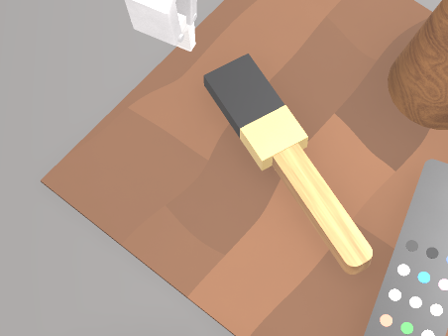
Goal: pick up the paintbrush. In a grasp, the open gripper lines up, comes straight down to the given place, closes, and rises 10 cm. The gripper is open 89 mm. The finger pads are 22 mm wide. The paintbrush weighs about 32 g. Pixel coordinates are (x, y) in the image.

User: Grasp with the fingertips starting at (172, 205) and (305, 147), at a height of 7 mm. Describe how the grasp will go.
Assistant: A finger hits the paintbrush on the way in.
